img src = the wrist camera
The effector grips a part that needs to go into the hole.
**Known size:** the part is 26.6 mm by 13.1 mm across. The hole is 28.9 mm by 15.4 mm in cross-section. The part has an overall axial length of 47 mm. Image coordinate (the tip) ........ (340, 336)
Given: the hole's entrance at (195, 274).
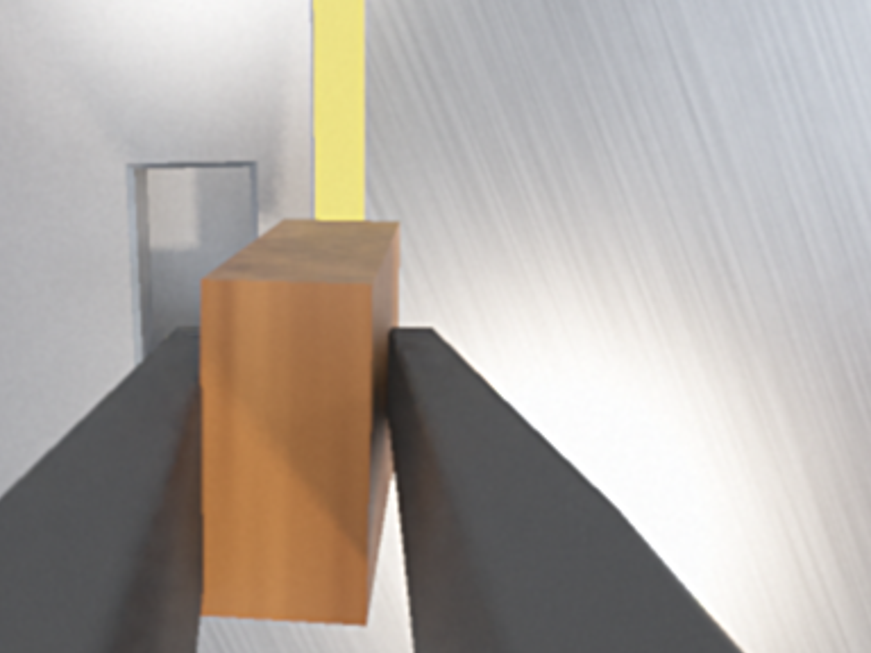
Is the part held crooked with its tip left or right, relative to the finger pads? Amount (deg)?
6.9° right
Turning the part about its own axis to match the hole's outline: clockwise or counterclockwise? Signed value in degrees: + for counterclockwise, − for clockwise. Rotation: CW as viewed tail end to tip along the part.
0.9
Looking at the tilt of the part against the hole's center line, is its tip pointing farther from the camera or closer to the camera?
Farther
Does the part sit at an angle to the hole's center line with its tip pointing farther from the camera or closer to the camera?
Farther
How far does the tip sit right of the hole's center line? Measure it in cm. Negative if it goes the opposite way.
1.8
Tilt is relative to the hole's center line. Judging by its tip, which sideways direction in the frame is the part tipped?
Right
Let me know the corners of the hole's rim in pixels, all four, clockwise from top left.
(133, 170), (249, 168), (254, 374), (142, 377)
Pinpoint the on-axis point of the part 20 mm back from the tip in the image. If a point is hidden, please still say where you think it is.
(321, 375)
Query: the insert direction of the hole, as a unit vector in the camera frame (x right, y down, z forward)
[-0.03, -0.23, 0.97]
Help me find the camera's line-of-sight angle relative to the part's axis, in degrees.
12.2
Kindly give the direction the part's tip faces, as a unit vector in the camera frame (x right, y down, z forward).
[0.13, -0.10, 0.99]
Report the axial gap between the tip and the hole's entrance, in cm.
2.8
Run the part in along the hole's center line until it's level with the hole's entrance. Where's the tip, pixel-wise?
(325, 269)
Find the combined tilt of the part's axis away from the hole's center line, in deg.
12.1
